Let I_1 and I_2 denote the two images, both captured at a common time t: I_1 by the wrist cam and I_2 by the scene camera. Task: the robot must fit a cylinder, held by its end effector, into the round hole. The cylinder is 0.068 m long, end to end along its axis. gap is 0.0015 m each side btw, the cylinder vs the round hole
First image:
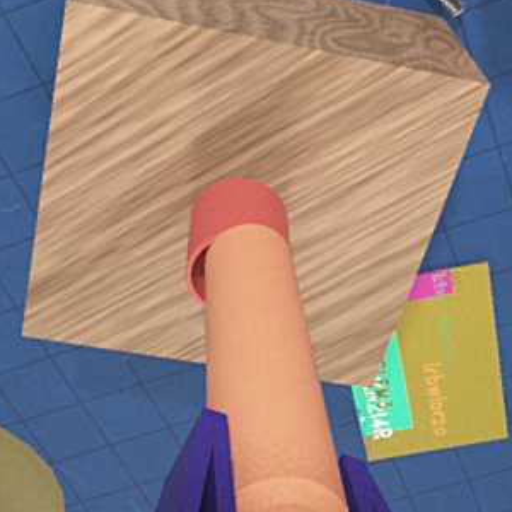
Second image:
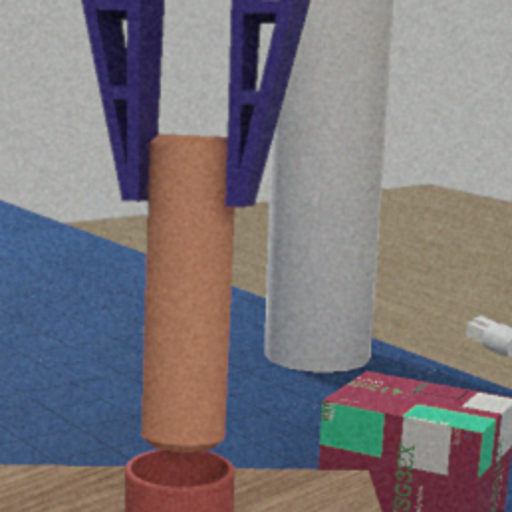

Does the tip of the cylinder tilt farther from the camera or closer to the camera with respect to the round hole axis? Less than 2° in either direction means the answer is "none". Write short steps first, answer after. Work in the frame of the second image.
If it were straight, the cylinder would be seen about 69° from end-on
It's seen about 77° from end-on
Its back end leans 77 - 69 = 8° farther from the camera, so its tip points closer to the camera
Final answer: Closer
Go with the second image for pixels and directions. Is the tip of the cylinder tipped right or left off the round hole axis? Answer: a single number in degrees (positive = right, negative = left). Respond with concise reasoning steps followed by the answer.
Tip at (182, 444)
50 mm back along its center line: (190, 221)
If it were straight, that would be at (185, 225)
The difference has a component of 5.3 px right
At about 4.63 px/mm, that's 5.3 / 4.63 = 1.1 mm
Its back end leans asin(1.1 / 50) = 1° that way, so its tip points left
Final answer: -1
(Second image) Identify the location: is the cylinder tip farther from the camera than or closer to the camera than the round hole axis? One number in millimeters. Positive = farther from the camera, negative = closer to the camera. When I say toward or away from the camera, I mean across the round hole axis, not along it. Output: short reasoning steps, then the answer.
The second image: tip at (182, 444), round hole at (179, 467)
The first image: tip at (248, 258), round hole at (238, 275)
Let g be the gap along the axis, d the offset away from the second image's camera, and s the offset to the right in the second image
s ≈ 0.6 mm
In the second image it looks 5.3 mm out along the axis: 0.92 g + 0.38 d = 5.3
In the first image it looks -3.6 mm out along the axis: 0.66 g - 0.74 d + 0.15 s = -3.6
Solving: g = 2.7 mm, d = 7.4 mm
Final answer: +7.4
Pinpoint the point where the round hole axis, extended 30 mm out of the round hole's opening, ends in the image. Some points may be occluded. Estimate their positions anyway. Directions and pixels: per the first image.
(238, 385)
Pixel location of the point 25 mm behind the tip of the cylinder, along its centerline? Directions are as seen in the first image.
(256, 332)
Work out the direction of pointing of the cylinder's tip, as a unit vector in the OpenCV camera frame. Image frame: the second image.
[-0.04, 0.97, 0.22]
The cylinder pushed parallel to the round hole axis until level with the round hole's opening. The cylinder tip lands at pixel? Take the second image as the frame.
(182, 455)
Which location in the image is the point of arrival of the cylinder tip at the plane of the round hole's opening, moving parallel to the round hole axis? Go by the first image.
(248, 250)
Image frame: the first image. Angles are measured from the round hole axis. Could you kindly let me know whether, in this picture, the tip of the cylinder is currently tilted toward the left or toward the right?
The tip is tilted toward the left.
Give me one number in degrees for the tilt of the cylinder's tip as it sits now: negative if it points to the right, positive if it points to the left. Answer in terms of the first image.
+3°
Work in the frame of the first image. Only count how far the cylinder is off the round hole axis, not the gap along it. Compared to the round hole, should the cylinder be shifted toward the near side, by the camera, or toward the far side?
Toward the far side, 7.2 mm.
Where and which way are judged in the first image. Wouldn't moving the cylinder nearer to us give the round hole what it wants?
No
